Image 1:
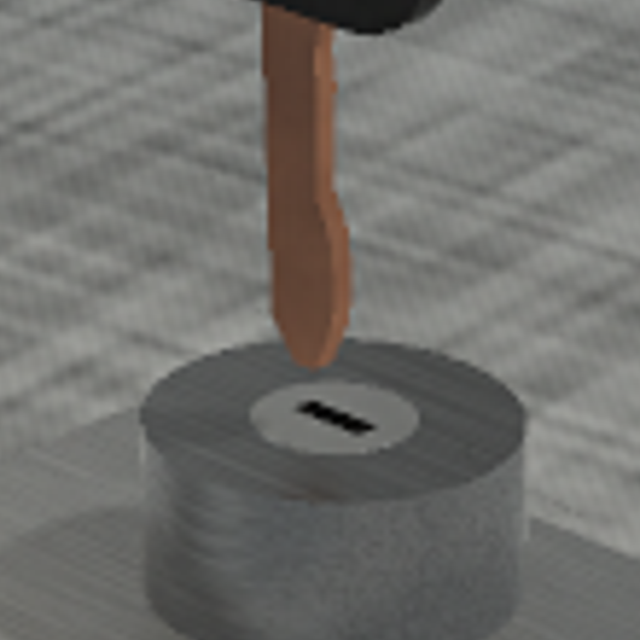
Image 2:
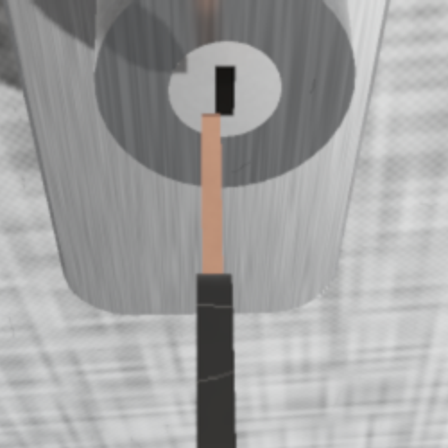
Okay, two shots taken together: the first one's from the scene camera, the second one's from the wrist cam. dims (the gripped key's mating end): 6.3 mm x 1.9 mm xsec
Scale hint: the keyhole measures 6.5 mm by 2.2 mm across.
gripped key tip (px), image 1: (313, 362)
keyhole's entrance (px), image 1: (334, 418)
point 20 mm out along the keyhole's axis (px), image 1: (335, 165)
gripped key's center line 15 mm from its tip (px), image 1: (307, 170)
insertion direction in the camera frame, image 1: [-0.08, 0.85, 0.53]
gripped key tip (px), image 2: (210, 121)
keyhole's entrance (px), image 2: (224, 91)
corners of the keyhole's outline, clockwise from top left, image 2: (215, 65), (235, 65), (234, 115), (214, 115)
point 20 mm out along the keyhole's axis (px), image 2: (230, 238)
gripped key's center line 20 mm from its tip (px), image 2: (212, 271)
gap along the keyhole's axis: 4.9 mm
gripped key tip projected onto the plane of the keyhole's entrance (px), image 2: (209, 87)
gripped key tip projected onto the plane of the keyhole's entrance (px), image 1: (313, 422)

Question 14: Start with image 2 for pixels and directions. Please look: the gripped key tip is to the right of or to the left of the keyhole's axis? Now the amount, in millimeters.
1.7 mm left

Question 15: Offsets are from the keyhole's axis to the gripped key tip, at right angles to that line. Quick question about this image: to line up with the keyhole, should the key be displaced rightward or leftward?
It should be displaced rightward.

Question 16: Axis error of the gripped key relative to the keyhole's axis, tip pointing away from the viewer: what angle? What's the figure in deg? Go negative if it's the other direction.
1

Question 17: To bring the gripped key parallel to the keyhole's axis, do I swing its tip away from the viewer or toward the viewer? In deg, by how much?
1° toward

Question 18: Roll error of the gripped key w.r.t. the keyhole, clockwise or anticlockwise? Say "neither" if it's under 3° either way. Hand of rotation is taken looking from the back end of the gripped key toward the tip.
neither

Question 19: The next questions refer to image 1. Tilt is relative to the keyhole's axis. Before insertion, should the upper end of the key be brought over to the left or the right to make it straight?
right

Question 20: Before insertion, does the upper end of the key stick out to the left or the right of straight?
left
